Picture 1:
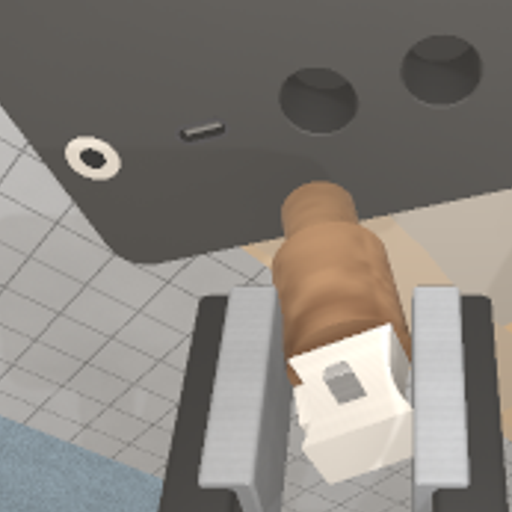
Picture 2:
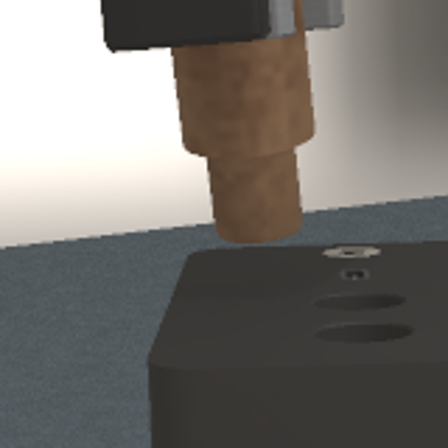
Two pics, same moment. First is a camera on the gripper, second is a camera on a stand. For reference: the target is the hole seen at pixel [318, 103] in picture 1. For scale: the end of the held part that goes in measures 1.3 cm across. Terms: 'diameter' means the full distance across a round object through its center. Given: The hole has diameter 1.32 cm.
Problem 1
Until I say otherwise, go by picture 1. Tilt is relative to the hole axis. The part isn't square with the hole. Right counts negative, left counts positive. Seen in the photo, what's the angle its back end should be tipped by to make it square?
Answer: 12°

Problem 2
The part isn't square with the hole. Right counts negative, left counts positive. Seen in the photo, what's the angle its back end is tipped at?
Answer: -12°

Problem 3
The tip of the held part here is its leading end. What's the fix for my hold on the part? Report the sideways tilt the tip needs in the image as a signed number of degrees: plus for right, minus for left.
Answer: 12°

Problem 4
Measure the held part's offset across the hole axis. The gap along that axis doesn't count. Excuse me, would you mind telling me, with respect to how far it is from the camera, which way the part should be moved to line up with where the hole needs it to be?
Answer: Nearer the camera

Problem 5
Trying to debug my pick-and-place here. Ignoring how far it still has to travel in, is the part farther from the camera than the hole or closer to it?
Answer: Farther

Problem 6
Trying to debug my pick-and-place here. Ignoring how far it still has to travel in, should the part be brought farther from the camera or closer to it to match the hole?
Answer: Closer

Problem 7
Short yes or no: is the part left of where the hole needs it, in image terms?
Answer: No

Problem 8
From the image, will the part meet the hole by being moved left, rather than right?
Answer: Yes

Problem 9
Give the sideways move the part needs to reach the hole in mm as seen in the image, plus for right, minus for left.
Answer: -2 mm
